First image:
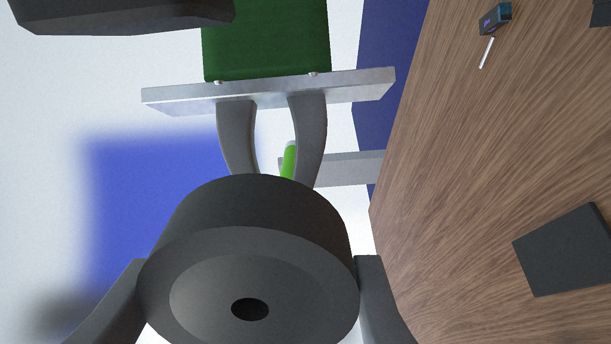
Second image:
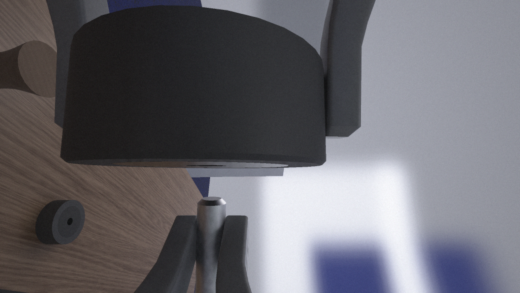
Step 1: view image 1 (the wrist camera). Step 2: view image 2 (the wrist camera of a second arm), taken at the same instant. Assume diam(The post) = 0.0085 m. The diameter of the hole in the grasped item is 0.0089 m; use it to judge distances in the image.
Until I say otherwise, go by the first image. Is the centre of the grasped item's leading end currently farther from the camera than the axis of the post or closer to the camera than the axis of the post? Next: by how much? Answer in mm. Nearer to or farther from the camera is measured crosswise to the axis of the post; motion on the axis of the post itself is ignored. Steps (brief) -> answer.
The first image: leading end at (259, 246), post at (279, 270)
The second image: leading end at (206, 165), post at (211, 198)
Let g be the gap along the axis, d the offset away from the first image's camera, and s the offset to the right in the first image
s ≈ -7.3 mm
In the first image it looks -5.8 mm out along the axis: 0.7 g + 0.71 d + 0.03 s = -5.8
In the second image it looks 7.1 mm out along the axis: 0.98 g + 0.17 d + 0.08 s = 7.1
Solving: g = 11.1 mm, d = -18.8 mm
Final answer: 18.8 mm closer

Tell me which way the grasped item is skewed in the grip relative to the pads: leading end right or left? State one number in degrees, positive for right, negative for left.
-1

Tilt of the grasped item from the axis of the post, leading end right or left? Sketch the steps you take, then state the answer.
Leading end at (259, 246)
10 mm back along its center line: (255, 275)
If it were straight, that would be at (254, 272)
The difference has a component of 1.6 px right
At about 3.88 px/mm, that's 1.6 / 3.88 = 0.4 mm
Its back end leans asin(0.4 / 10) = 2° that way, so its leading end points left
Final answer: Left

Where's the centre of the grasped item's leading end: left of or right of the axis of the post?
Left

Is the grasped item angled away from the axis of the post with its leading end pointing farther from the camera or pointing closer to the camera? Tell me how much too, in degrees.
5° closer
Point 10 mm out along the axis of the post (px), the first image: (276, 293)
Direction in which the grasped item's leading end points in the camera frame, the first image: [-0.01, -0.51, 0.86]
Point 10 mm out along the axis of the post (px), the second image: (212, 164)
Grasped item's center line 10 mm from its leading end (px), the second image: (207, 121)
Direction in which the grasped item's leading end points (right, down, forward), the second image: [0.00, 0.99, -0.12]
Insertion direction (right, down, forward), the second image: [-0.02, 1.00, -0.02]
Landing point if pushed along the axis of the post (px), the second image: (205, 216)
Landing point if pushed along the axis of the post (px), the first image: (264, 224)

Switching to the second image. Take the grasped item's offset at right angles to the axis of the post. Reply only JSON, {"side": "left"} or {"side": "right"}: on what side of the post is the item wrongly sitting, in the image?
{"side": "left"}
